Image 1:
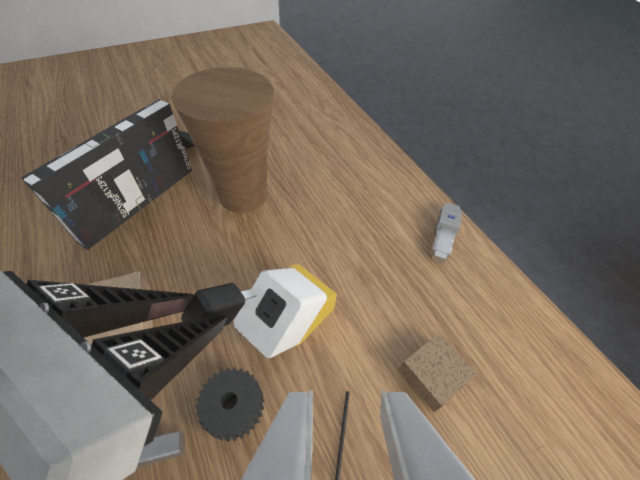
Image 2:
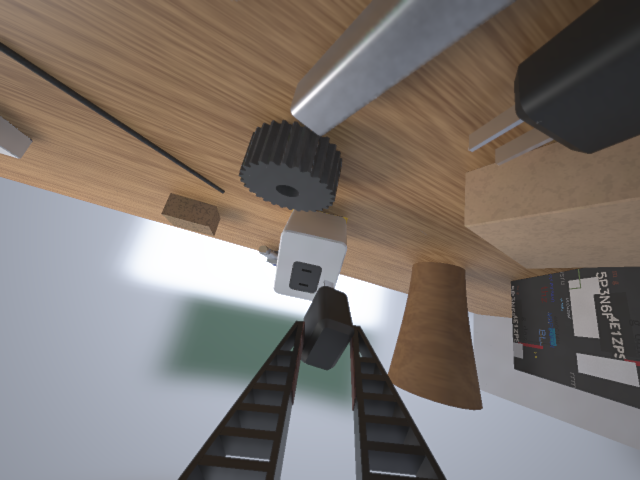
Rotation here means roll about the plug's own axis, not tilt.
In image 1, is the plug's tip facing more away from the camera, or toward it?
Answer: away
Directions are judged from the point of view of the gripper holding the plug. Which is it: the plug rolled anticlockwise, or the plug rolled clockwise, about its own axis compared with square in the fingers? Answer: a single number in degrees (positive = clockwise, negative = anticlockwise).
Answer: +21.5
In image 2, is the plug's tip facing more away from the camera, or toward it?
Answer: away
